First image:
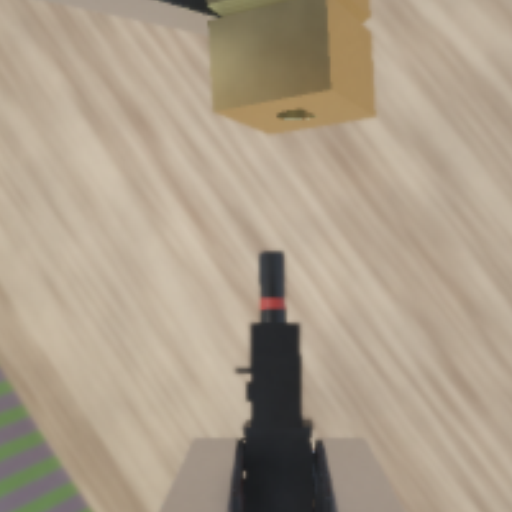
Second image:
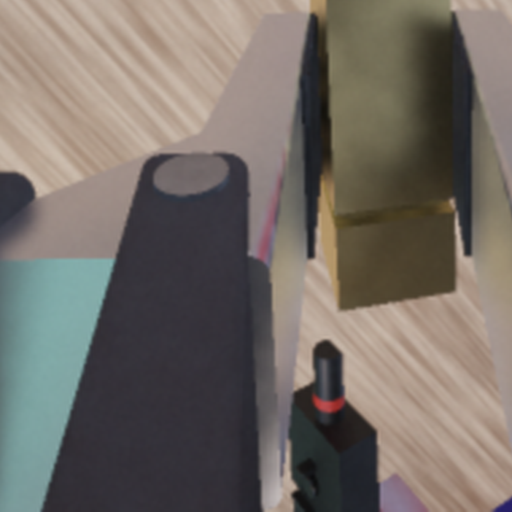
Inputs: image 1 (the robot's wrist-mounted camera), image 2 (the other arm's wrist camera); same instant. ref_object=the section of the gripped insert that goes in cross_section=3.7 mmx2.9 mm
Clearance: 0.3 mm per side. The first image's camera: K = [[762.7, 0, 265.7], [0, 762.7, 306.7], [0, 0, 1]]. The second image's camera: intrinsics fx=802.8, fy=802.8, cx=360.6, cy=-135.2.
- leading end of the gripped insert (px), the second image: [328, 348]

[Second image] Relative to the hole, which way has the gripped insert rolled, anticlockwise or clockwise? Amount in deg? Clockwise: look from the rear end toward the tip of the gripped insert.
Can't tell exactly from this view: somewhere between 49 degrees clockwise and 21 degrees clockwise. A closer look or another angle would help.
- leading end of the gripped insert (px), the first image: [275, 252]

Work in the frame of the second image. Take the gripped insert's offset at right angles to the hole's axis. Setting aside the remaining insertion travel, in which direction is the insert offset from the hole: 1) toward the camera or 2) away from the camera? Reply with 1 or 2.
2

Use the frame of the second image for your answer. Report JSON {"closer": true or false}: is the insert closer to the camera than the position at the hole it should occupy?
{"closer": false}
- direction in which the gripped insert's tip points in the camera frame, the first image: [-0.02, -1.00, 0.04]
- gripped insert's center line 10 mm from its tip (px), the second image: [331, 429]
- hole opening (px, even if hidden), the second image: [385, 265]
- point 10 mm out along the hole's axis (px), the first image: [302, 214]

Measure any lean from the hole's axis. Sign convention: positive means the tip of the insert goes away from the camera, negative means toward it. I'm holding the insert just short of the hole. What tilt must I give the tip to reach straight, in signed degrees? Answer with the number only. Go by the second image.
-3

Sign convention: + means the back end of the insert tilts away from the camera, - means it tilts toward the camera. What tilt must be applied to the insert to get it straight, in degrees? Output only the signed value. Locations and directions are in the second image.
+3
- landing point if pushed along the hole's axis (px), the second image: [323, 243]
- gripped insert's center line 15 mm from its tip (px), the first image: [277, 388]
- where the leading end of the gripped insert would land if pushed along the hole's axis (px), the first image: [269, 133]
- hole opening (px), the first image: [297, 114]

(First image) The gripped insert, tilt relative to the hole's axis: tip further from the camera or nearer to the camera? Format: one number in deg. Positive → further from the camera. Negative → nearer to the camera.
+2

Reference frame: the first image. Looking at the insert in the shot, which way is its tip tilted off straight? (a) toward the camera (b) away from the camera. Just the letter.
b
